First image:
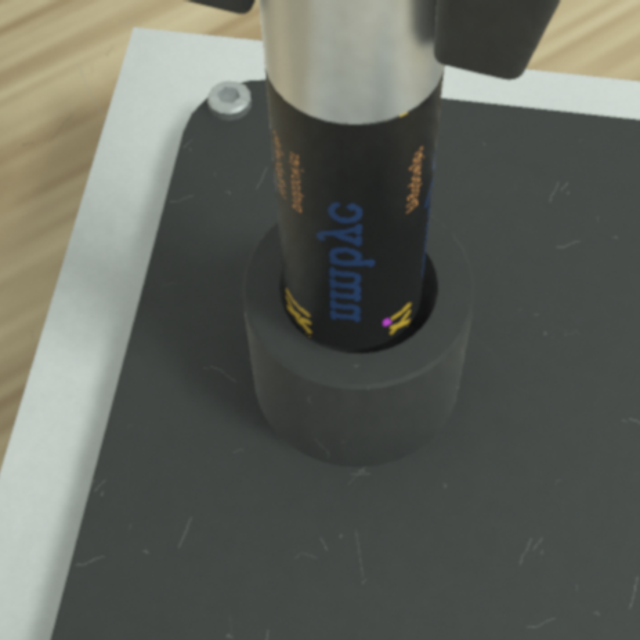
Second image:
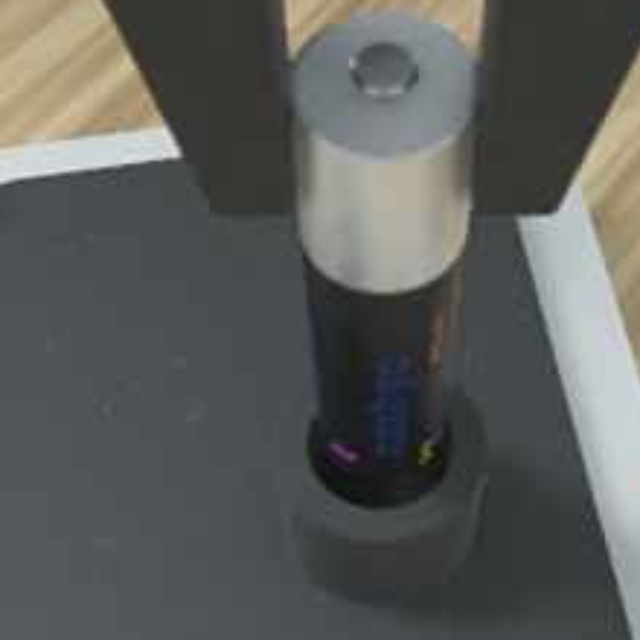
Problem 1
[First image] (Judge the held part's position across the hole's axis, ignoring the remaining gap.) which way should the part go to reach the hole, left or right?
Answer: right

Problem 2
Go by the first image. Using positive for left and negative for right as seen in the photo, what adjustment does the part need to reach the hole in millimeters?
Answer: -0.6 mm

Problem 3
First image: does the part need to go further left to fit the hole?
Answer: no

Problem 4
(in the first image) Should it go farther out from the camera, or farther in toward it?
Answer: Farther out from the camera, 1.6 mm.

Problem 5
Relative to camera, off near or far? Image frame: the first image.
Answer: Near

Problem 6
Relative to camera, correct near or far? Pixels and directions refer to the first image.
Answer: Far
